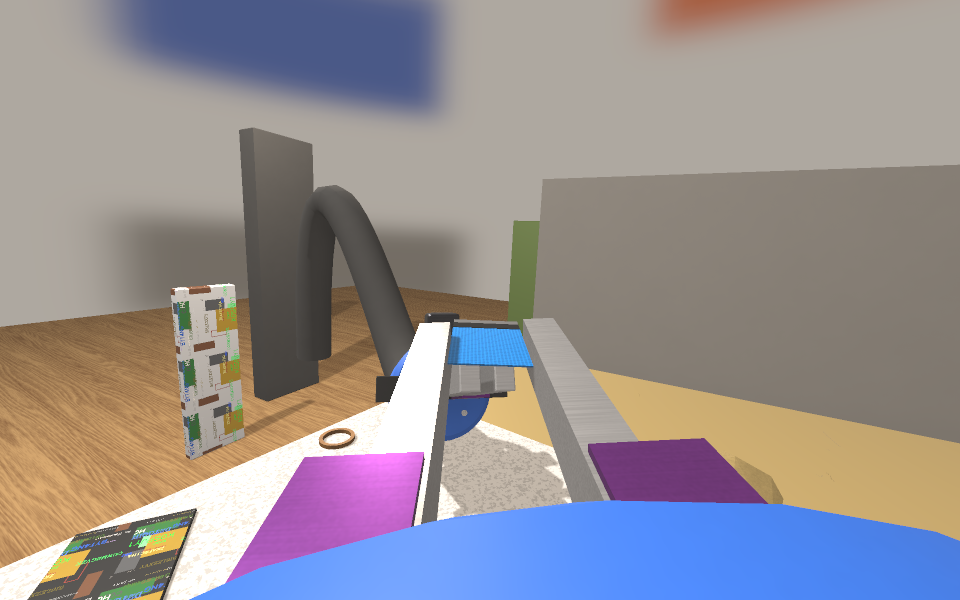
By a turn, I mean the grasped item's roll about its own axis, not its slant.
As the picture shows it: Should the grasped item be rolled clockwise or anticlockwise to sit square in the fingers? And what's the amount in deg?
5° anticlockwise
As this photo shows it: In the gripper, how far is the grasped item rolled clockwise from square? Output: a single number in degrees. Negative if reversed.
5
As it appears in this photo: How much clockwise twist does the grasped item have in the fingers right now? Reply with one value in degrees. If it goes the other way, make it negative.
5
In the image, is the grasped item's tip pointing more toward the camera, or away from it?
away
